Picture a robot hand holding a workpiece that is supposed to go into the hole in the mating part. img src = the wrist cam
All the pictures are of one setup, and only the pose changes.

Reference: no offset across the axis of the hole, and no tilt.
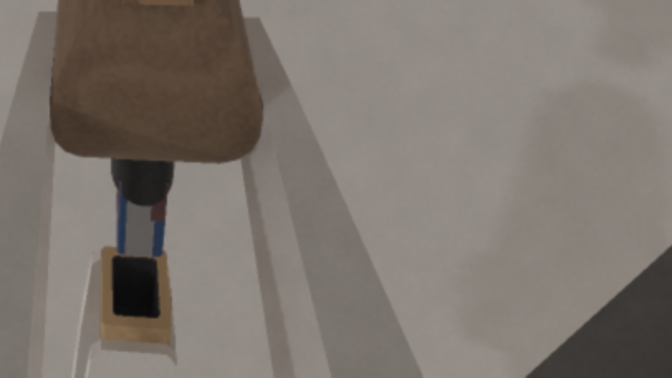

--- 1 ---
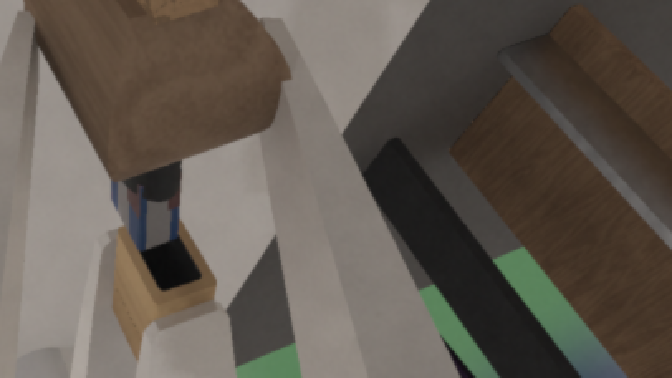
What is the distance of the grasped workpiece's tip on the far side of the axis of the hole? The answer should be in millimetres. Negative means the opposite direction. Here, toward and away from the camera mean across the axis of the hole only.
+0.5

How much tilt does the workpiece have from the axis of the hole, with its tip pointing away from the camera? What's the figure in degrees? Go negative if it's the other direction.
+2

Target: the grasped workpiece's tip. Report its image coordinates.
(143, 218)

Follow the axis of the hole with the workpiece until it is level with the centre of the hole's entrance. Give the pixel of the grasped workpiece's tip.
(141, 247)

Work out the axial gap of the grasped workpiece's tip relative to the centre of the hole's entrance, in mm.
7.9 mm

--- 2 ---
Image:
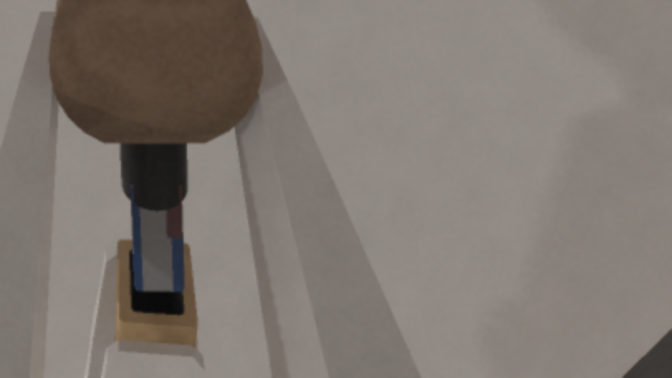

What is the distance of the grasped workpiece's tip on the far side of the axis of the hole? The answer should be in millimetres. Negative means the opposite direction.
-1.6

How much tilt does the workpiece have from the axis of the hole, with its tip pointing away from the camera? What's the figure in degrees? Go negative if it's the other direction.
-14

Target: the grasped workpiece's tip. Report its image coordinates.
(157, 268)

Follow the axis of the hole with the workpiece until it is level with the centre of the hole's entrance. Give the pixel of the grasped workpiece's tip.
(156, 289)

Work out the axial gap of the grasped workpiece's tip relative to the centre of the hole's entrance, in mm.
4.7 mm

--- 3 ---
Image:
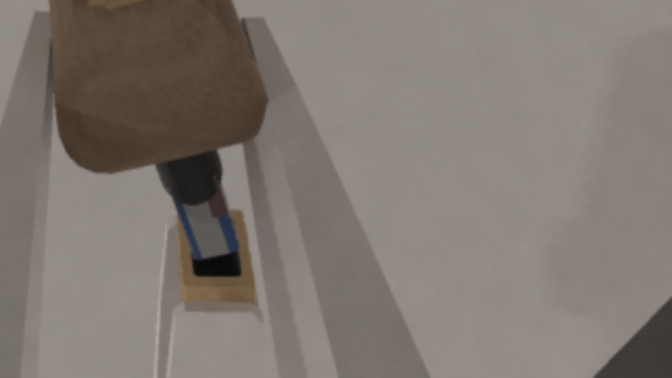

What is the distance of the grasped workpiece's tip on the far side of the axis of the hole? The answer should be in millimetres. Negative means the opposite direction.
-4.6

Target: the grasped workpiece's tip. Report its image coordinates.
(211, 228)

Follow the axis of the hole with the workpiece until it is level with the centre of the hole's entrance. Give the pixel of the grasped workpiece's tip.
(211, 270)

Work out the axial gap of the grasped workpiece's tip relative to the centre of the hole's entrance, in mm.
10.6 mm
